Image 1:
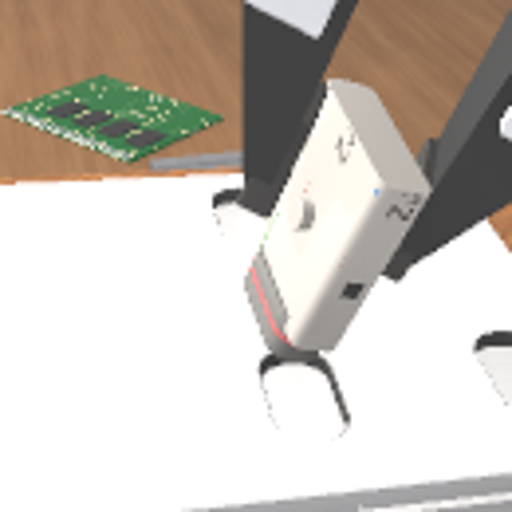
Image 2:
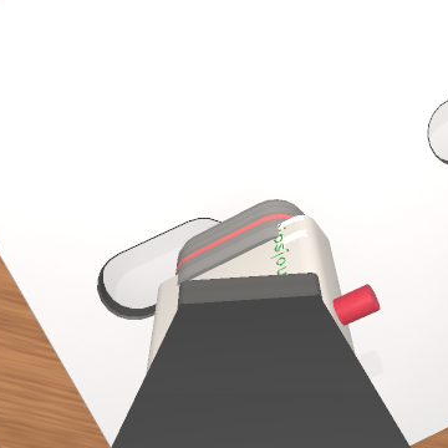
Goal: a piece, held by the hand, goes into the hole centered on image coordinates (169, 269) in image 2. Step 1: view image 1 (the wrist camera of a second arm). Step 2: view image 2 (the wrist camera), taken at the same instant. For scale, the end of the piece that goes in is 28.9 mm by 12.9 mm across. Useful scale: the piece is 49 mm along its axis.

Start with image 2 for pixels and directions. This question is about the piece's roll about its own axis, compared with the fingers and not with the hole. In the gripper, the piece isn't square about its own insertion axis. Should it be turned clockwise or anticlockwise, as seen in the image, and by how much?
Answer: clockwise, 29.9°
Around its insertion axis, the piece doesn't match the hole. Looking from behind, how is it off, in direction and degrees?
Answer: Counter-clockwise by 8.3°
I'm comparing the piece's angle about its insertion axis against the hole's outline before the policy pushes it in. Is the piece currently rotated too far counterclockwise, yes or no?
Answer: Yes.
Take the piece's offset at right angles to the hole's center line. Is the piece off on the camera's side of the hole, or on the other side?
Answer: the camera's side
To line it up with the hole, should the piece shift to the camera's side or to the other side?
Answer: the other side
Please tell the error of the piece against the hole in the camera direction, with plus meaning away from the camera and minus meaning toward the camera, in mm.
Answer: -10.2 mm
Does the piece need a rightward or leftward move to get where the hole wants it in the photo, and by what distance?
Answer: Leftward, 14.9 mm
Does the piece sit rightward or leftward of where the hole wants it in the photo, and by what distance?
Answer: Rightward, 14.9 mm
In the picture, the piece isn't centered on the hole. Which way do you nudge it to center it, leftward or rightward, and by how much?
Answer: Leftward, 14.9 mm
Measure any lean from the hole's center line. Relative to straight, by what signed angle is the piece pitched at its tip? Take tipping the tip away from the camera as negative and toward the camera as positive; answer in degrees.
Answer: +21.6°
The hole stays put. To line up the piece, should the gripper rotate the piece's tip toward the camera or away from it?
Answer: Rotate the tip 21.6° away from the camera.
